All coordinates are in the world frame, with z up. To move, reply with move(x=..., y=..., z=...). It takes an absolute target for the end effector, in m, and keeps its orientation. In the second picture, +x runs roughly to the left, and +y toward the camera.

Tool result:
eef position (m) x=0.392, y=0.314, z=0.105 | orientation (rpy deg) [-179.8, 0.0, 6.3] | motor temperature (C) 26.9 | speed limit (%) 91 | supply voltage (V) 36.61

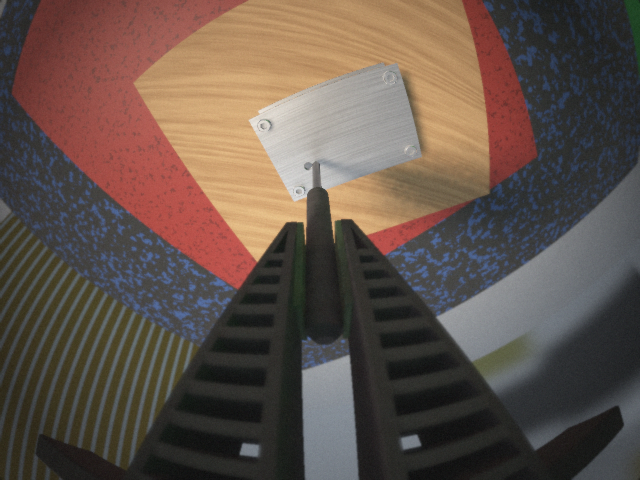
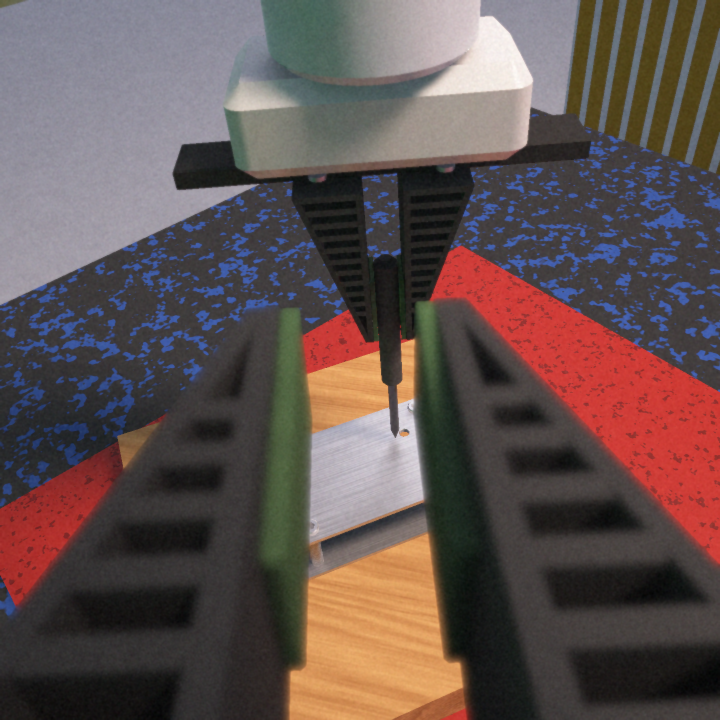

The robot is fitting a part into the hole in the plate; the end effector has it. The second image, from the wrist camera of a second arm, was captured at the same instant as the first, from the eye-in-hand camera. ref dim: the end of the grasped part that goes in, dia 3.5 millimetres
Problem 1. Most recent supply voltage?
36.61 V
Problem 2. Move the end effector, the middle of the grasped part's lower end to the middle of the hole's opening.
move(x=0.389, y=0.311, z=0.104)
